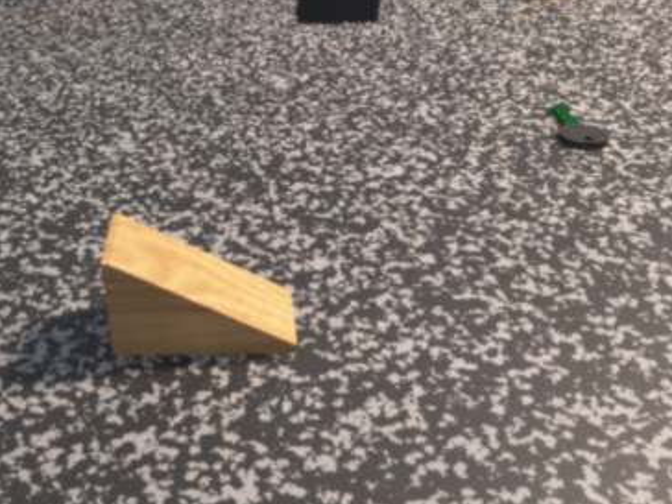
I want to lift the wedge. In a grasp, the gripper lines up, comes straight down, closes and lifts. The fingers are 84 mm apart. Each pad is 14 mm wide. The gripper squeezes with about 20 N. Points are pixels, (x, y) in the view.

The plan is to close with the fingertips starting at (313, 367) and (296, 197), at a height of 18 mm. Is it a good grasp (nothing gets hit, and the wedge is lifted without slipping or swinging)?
No.
